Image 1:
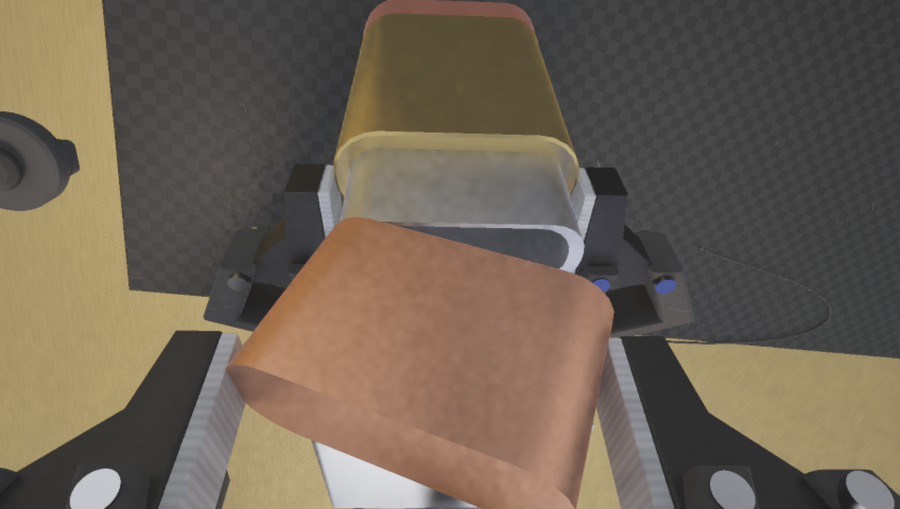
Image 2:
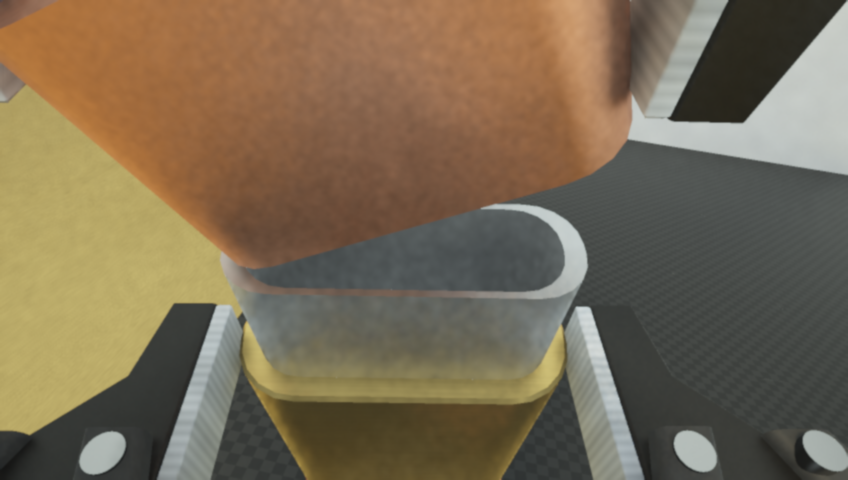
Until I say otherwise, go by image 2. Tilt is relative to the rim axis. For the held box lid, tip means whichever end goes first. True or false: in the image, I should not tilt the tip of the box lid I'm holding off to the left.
False
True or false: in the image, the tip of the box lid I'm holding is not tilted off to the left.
True
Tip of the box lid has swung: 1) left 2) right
2
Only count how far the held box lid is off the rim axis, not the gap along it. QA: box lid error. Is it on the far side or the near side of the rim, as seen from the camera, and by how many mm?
Far side, 3.3 mm
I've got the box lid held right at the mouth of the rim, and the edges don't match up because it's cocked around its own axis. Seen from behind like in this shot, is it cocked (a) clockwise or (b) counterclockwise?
b
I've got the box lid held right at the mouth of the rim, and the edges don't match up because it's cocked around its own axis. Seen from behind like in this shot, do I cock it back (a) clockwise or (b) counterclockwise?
a
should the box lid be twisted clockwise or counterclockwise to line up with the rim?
clockwise
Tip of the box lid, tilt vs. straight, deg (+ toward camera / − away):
-2°
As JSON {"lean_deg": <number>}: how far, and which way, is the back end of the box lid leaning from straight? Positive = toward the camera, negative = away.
{"lean_deg": 2}
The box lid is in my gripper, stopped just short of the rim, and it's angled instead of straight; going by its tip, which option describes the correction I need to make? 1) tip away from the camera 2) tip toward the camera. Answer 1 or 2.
2
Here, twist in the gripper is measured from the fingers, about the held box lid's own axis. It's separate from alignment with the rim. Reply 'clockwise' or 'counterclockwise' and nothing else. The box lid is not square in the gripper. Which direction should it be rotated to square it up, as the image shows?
clockwise
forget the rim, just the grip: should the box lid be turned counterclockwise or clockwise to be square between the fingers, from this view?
clockwise
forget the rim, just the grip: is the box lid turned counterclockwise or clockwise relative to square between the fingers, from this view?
counterclockwise
